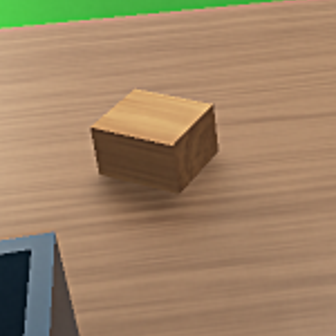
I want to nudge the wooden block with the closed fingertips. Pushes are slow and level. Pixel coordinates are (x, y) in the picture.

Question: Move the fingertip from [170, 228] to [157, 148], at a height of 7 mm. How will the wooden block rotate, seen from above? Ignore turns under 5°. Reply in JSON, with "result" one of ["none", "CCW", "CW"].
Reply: {"result": "CCW"}
